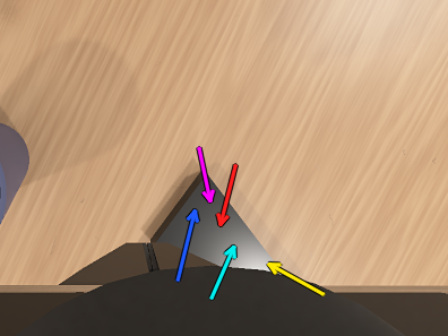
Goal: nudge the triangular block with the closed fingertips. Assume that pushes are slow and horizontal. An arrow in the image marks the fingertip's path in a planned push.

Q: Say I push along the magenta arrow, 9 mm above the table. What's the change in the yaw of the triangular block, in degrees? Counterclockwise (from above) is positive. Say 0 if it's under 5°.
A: 0

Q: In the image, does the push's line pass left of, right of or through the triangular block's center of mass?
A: Through it

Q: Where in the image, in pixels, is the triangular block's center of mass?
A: [217, 236]

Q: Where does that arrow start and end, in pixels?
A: From [199, 148] to [210, 200]
